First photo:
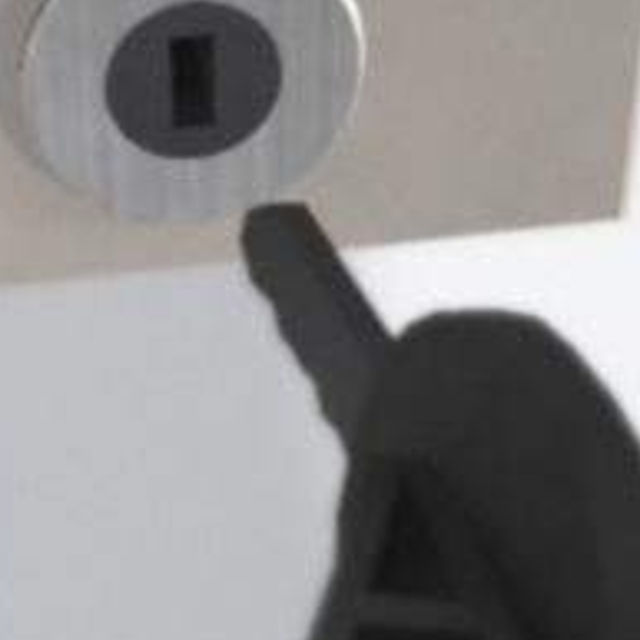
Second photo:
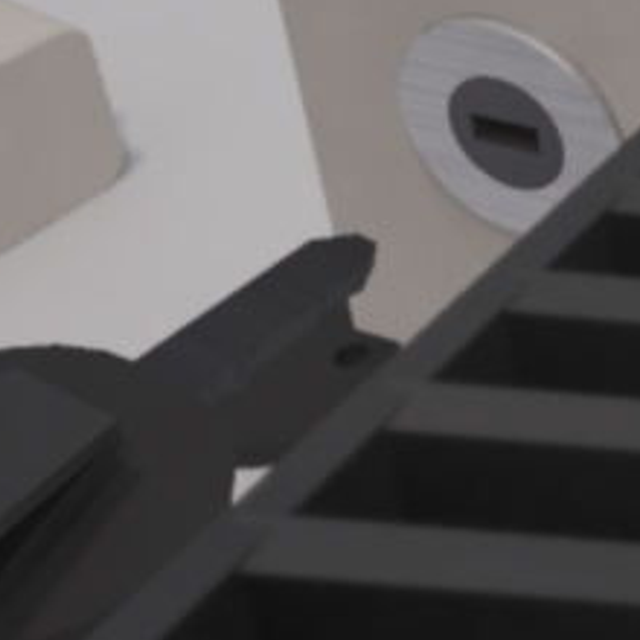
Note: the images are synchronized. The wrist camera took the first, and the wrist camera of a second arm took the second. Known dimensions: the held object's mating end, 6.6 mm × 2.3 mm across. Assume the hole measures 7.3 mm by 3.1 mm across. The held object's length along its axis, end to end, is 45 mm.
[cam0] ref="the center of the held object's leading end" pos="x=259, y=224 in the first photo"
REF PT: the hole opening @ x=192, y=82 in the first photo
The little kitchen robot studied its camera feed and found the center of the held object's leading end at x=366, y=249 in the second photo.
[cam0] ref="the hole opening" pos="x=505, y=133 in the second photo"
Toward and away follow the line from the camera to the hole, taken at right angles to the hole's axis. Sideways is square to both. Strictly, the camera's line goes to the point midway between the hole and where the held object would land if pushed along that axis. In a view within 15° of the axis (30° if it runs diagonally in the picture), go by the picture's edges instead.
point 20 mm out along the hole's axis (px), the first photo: x=235, y=235
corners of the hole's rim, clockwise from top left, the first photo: x=168, y=38, x=213, y=32, x=216, y=125, x=173, y=130
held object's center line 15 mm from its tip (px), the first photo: x=344, y=362
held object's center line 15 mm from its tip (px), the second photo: x=228, y=348
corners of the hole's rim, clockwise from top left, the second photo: x=470, y=112, x=537, y=128, x=542, y=155, x=474, y=139
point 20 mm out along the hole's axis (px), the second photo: x=362, y=271
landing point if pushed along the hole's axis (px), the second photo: x=503, y=119
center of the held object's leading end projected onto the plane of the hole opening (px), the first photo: x=216, y=80
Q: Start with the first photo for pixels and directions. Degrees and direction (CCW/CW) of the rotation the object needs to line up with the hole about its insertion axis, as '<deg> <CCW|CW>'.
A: 13 CCW
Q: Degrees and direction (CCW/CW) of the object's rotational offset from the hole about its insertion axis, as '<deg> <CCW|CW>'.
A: 13 CW
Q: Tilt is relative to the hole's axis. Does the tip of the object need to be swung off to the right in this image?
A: Yes.
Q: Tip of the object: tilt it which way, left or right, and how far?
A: 8° to the right
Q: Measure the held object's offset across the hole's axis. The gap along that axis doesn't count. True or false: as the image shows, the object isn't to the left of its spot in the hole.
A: True
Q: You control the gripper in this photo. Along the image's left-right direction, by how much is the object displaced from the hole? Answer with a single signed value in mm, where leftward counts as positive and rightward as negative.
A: -1.6 mm
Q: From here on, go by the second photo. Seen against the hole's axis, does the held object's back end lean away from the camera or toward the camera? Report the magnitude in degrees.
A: 6 degrees toward
